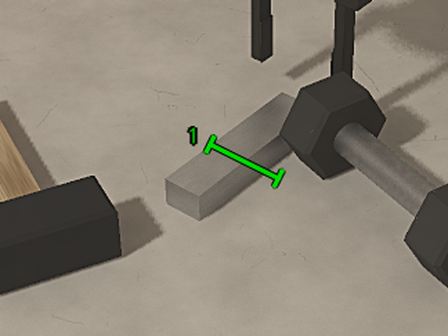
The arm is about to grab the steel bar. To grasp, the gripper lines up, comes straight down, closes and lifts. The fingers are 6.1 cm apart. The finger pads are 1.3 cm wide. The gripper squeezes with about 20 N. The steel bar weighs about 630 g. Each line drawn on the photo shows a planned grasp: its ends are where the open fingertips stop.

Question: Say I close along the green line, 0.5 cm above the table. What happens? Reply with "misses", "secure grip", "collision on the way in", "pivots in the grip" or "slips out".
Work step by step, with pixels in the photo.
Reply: Open fingertips: (210, 144) and (278, 178)
Way in: clear.
The fingers overlap it by 1.6 cm from their tips.
Width at the pads: 2.9 cm
Once gripped, the pads press on it head-on.
Weight: about 630 g
Center of mass: (242, 154), 0.0 cm horizontally from the middle of where it's gripped
The pads can hold that.
Answer: secure grip
